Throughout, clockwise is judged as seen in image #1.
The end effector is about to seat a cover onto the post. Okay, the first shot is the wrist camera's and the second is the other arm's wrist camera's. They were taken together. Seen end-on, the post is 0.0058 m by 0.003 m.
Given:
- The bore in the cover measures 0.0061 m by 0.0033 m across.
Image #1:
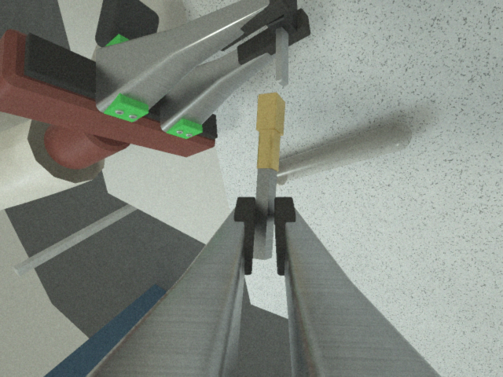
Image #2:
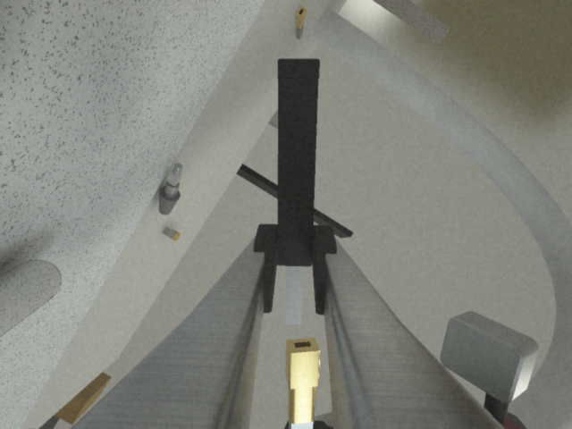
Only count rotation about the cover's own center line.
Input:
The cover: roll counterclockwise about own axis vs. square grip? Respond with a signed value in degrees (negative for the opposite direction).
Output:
+22
